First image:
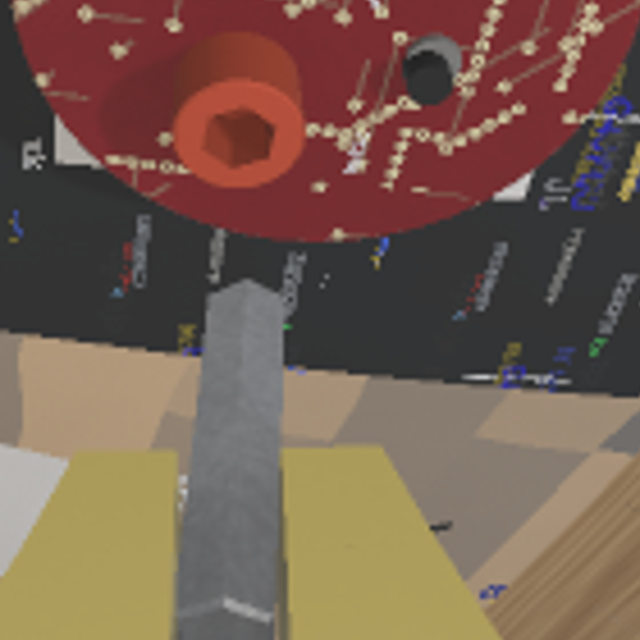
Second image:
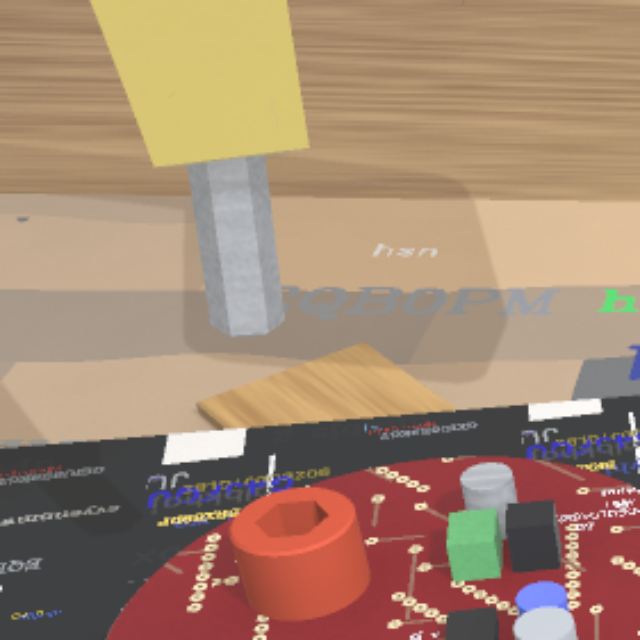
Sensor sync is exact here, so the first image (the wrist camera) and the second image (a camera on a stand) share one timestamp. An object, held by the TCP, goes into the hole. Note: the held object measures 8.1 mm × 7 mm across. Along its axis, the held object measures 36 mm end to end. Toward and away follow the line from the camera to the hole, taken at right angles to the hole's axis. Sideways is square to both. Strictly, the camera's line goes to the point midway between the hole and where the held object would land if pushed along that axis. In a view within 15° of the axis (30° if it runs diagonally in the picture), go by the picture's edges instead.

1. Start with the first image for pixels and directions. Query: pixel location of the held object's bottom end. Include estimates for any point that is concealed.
(247, 310)
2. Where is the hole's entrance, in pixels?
(238, 138)
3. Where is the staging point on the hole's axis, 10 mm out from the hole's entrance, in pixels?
(240, 194)
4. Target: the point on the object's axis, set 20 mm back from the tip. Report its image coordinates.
(236, 467)
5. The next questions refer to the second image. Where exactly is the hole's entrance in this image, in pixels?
(292, 518)
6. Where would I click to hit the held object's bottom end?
(248, 326)
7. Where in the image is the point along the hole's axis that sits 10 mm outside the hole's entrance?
(274, 453)
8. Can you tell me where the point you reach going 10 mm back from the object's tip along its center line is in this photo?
(238, 247)
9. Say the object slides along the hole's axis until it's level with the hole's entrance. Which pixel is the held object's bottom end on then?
(299, 518)
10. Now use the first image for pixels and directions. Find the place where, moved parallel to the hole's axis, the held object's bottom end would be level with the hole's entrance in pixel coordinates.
(239, 132)
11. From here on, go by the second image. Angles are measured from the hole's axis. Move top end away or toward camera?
toward
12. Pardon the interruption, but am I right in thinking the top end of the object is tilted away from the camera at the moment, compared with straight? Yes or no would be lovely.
Yes
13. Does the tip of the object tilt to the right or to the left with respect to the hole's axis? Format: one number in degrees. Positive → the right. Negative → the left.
-6
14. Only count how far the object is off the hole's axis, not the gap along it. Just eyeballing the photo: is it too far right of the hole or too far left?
It's too far right.
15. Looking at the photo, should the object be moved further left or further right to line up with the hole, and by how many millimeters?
Further left, 0.8 mm
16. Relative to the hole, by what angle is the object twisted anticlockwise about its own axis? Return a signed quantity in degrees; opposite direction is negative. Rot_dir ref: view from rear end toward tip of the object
11
